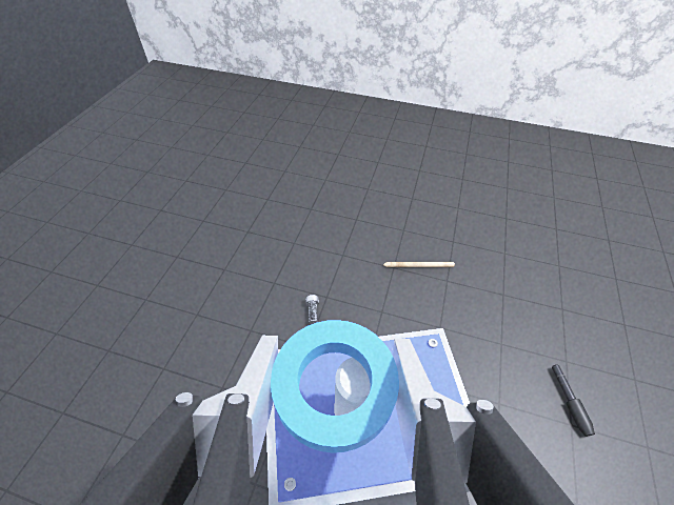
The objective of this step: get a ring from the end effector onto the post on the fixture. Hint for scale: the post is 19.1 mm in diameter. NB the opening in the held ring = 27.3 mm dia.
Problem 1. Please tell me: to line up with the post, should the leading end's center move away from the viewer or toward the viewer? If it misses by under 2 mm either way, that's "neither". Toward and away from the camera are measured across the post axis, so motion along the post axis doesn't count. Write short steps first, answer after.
Leading end at (334, 386), post at (359, 377)
Gap along the axis ≈ 1.3 mm
Pushed straight on, it lands at (334, 387)
Its miss has a component of 12.8 px toward the viewer
Scale that way ≈ 2.52 px/mm
Offset = 12.8 / 2.52 = 5.1 mm
Final answer: Away

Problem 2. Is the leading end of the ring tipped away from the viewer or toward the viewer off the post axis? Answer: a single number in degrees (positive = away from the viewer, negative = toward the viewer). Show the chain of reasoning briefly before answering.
Leading end at (334, 386)
10 mm back along its center line: (335, 376)
If it were straight, that would be at (335, 376)
The difference has a component of 0.0 px away from the viewer
At about 2.68 px/mm, that's 0.0 / 2.68 = 0.0 mm
Its rear end leans asin(0.0 / 10) = 0° that way
Final answer: 0

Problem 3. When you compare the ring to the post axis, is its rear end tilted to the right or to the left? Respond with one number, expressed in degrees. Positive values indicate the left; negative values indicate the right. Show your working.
Leading end at (334, 386)
10 mm back along its center line: (335, 376)
If it were straight, that would be at (335, 376)
The difference has a component of 0.0 px to the left
At about 2.75 px/mm, that's 0.0 / 2.75 = 0.0 mm
Its rear end leans asin(0.0 / 10) = 0° that way
Final answer: 0

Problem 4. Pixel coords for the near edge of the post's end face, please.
(358, 396)

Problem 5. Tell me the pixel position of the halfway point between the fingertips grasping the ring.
(335, 360)

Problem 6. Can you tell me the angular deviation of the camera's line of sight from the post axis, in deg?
22°

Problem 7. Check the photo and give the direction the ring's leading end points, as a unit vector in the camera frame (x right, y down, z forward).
[-0.01, 0.63, 0.77]
